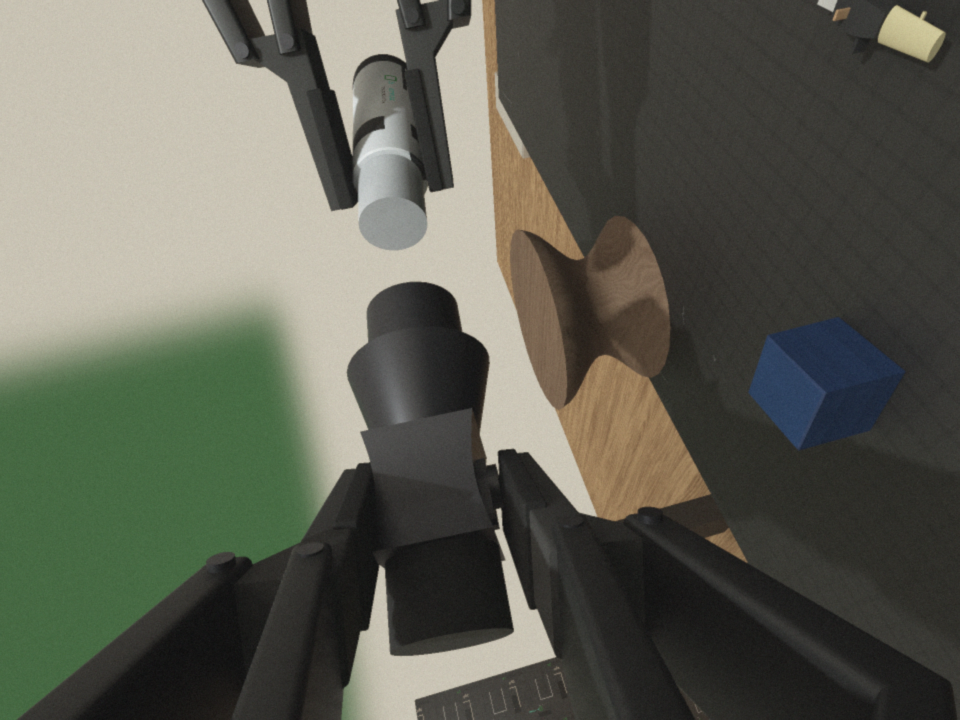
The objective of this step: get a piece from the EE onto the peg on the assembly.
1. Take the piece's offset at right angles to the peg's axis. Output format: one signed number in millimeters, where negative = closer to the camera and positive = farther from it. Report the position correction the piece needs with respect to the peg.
-15.2
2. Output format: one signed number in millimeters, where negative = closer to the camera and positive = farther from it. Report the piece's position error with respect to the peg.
15.2
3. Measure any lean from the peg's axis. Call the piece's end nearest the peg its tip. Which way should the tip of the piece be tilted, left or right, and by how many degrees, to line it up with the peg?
Right, 1.9 degrees
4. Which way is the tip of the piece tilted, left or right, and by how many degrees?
Left, 1.9 degrees
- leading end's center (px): [412, 312]
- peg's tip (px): [393, 225]
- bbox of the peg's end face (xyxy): [358, 197, 427, 250]
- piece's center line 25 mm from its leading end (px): [419, 371]
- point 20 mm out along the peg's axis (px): [395, 265]
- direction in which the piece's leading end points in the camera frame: [-0.16, -0.81, 0.56]
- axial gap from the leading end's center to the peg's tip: 28.2 mm
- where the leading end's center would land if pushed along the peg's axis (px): [408, 255]
